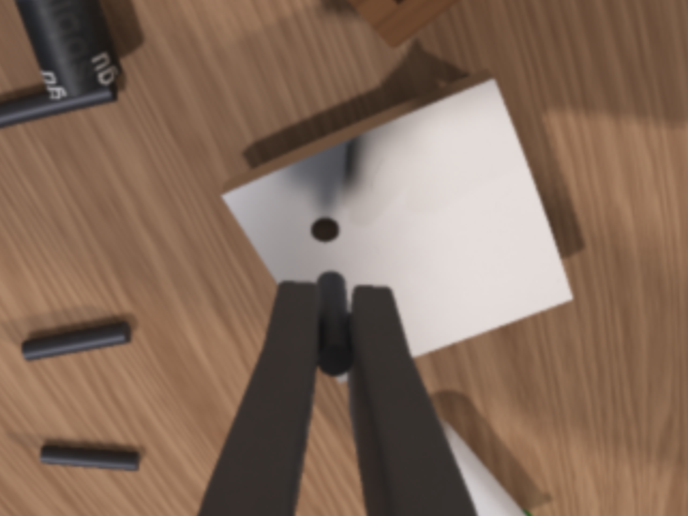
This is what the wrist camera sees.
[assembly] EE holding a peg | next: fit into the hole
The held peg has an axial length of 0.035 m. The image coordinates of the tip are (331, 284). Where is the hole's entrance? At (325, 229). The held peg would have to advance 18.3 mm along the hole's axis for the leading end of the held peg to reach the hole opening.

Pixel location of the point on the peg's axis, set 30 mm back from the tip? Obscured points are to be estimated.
(334, 348)
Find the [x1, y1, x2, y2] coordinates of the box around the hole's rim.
[310, 217, 340, 242]
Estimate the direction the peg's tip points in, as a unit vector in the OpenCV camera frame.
[0.07, -0.44, 0.90]
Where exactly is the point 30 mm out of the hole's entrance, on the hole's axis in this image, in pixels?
(326, 304)
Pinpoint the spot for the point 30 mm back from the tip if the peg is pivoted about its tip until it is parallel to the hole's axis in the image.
(332, 374)
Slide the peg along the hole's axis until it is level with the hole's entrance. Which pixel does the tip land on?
(329, 240)
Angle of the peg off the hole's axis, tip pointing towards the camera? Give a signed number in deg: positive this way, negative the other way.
-12
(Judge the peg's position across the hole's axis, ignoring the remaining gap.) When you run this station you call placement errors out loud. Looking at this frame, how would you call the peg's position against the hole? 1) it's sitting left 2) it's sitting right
2
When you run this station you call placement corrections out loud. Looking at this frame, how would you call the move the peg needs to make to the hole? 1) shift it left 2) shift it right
1
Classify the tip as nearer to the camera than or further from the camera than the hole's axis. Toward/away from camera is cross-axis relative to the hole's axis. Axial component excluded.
Further
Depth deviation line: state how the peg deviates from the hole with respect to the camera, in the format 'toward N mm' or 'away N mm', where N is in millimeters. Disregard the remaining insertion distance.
away 3 mm
